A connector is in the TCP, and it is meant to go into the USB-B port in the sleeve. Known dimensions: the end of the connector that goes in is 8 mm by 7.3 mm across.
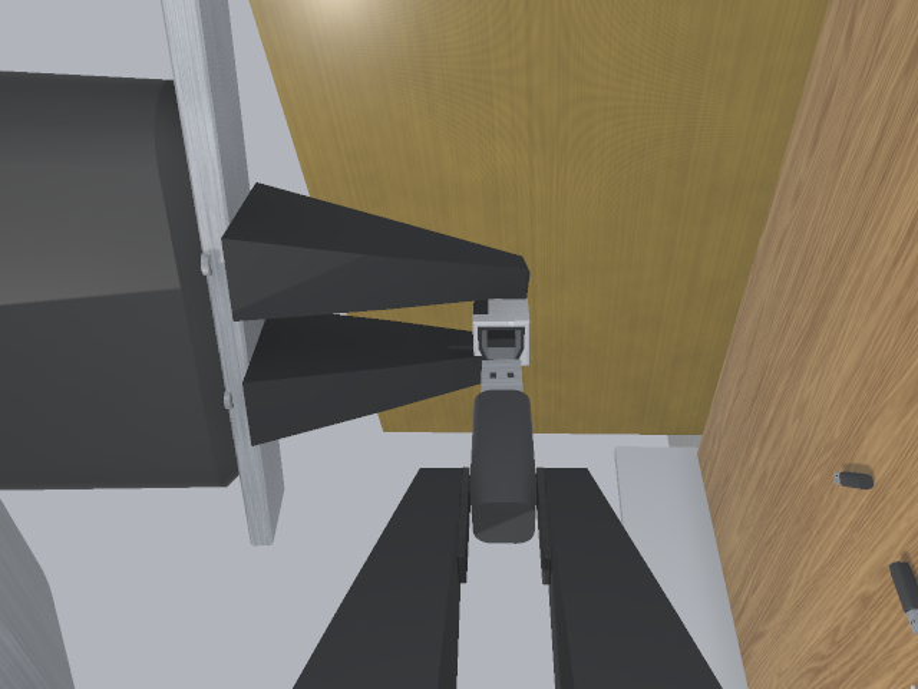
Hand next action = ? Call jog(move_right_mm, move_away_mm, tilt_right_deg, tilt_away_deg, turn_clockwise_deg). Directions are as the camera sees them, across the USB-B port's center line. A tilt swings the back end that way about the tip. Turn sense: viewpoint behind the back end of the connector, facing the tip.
jog(0.0, 0.1, 0, 0, 0)
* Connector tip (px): [501, 373]
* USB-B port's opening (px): [501, 345]
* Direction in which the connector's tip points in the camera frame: [0.05, -0.54, 0.84]
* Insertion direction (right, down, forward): [0.05, -0.54, 0.84]

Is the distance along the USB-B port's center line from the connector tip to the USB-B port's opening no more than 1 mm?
No
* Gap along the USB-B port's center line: 11.2 mm
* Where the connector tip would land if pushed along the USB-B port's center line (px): [501, 344]
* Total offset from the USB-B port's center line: 0.1 mm
